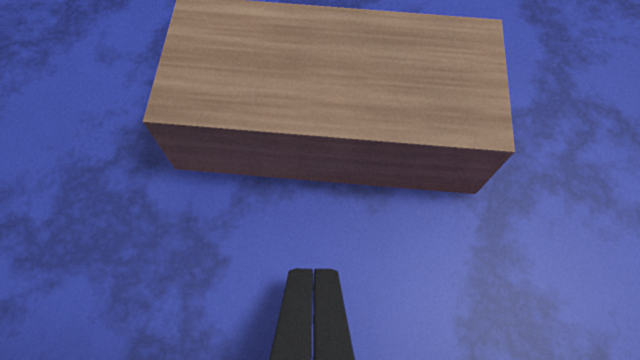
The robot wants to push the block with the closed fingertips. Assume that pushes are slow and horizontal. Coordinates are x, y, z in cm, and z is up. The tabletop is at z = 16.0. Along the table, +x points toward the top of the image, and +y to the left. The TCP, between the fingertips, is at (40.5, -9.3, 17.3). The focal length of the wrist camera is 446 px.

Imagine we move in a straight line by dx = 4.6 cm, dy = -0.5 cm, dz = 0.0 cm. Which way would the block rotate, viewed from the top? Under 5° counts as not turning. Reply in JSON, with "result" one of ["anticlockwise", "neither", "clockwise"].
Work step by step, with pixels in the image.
The push goes from (313, 274) to (330, 124).
In the image, it goes mostly up.
The center of mass is at (331, 97).
The push's line passes through the center of mass.
Pushing up, through the center of mass, slides it with almost no turn.
Answer: {"result": "neither"}

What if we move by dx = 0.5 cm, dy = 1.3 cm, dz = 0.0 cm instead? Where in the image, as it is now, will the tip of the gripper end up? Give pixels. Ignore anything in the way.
(266, 256)

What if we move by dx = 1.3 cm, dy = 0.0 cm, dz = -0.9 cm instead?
(313, 236)

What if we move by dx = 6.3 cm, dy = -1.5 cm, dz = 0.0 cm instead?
(359, 79)

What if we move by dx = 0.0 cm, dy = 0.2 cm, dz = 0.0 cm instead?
(307, 274)
